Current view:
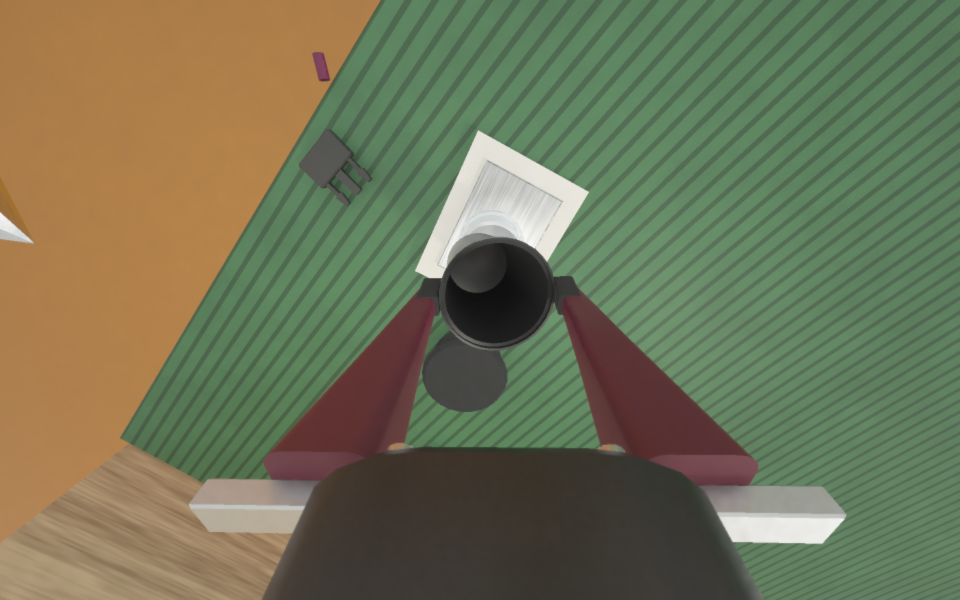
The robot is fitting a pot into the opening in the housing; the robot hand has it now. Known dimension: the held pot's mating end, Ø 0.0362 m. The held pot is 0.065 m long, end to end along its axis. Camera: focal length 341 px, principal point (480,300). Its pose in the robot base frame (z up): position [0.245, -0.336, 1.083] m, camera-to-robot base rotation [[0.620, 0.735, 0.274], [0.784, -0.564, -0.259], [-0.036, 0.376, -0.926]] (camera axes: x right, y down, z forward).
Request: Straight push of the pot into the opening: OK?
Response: No. Swing the pot's tail end 10° to the left and 4° toward the bottom of the picture, pivoting on its tip. Move the pot 8 mm to the right and 1 mm toward the top of the picture. Then push it straight in.
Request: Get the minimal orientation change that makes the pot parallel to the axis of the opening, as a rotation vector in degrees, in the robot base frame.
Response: [10, -3, 0]
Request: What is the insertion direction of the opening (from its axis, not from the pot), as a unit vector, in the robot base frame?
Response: [0.00, 0.00, -1.00]
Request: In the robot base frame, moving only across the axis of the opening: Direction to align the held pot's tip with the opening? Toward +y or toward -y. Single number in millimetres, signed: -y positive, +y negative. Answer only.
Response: -6
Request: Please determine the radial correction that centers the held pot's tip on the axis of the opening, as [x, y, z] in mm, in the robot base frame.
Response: [4.0, 6.5, 0.0]
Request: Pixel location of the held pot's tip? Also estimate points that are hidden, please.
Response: (477,264)
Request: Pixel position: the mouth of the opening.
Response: (490,255)
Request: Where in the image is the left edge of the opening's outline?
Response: (460,255)
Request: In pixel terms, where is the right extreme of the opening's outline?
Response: (521,256)
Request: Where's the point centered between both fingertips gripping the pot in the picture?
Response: (497,285)
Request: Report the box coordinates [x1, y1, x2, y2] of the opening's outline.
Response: [460, 225, 521, 284]
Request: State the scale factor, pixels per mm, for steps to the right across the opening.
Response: 1.6
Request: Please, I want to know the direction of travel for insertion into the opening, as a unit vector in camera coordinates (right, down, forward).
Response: [0.04, -0.38, 0.93]
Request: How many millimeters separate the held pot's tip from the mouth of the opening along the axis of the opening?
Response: Unclear from nearly end-on: about 2 to 25 mm. A side view would settle it.
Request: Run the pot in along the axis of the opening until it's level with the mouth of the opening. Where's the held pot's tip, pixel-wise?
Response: (478,257)
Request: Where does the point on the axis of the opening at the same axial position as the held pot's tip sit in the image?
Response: (490,262)
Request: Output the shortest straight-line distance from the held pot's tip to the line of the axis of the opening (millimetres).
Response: 8 mm
